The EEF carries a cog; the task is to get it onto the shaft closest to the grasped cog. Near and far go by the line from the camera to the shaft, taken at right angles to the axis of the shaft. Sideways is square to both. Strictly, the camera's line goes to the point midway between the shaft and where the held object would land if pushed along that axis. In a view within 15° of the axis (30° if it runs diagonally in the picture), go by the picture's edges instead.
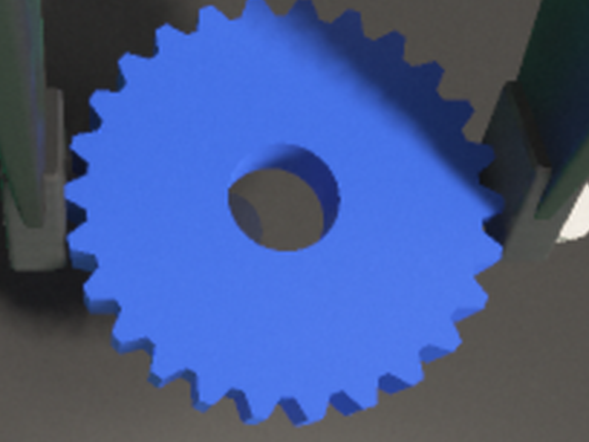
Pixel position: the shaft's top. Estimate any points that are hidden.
x=227, y=229

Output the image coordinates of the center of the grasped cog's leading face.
x=271, y=218

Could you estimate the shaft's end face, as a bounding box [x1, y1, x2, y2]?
[192, 192, 262, 266]

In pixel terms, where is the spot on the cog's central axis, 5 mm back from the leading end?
x=277, y=207

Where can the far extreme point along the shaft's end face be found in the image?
x=258, y=215

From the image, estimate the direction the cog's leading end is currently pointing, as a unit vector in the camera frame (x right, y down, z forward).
[0.00, 0.27, 0.96]

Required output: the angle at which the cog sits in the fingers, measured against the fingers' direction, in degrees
24°

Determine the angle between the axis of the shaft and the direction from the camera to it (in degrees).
24°

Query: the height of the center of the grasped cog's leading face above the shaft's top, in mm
10.3 mm

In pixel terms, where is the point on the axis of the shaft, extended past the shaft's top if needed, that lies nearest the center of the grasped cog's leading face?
x=258, y=215

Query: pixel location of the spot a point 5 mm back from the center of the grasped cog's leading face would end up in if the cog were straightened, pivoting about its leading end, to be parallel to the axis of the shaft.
x=288, y=211

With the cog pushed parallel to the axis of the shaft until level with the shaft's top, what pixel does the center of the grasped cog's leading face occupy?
x=239, y=231

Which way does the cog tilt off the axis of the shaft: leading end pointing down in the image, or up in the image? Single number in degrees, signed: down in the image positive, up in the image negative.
10

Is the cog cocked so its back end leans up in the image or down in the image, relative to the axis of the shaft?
Up

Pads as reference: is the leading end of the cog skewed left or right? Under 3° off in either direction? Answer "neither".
neither

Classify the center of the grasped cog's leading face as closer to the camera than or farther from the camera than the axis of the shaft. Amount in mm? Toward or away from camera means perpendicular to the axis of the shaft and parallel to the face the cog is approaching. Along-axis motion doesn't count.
Farther, 1.4 mm

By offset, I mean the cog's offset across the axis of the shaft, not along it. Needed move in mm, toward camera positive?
1.4 mm

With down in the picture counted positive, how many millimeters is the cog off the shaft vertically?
1.0 mm

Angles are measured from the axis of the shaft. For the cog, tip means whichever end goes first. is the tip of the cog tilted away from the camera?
yes

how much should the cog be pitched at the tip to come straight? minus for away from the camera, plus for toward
+13°

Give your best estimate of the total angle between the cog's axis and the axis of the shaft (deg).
16°
